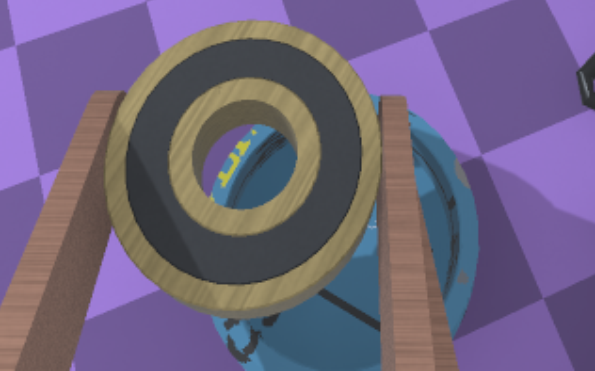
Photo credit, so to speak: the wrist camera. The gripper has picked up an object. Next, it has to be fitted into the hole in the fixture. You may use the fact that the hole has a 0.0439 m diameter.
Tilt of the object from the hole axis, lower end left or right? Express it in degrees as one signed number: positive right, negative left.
0

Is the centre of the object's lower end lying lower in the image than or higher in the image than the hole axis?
higher

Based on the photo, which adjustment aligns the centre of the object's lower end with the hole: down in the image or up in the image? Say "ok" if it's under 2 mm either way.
down

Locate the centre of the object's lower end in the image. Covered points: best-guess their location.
(250, 173)

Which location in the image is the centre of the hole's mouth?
(342, 229)

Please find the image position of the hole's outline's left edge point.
(222, 228)

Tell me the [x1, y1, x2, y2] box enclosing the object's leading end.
[121, 49, 376, 318]

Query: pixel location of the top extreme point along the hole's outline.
(345, 108)

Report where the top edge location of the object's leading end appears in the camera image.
(260, 49)

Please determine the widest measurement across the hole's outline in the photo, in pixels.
261

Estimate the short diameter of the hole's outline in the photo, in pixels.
237

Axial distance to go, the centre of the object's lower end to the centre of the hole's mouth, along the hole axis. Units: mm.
Hard to tell when looking along the axis: roughly 2 to 22 mm. A look from the side would help.

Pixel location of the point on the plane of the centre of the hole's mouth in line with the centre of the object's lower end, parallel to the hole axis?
(256, 193)
